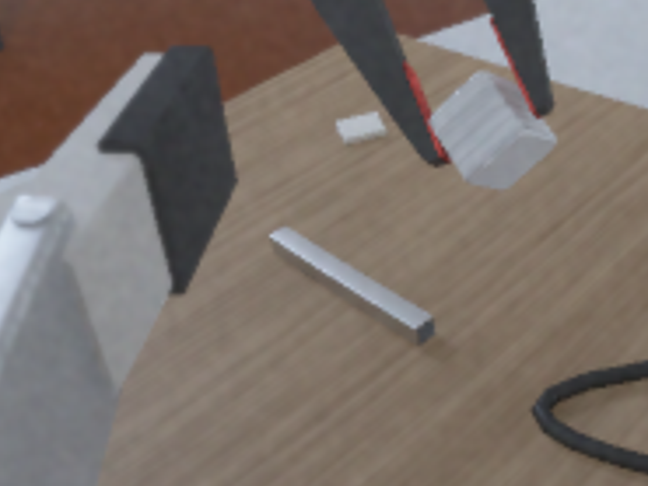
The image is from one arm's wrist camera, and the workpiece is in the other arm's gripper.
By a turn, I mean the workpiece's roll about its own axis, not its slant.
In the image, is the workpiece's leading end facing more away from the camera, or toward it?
toward
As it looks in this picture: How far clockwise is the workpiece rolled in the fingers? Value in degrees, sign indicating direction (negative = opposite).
-16
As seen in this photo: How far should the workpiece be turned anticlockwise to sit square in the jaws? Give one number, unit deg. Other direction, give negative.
-16
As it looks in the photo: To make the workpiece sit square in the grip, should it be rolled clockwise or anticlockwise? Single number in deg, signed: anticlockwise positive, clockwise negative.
-16
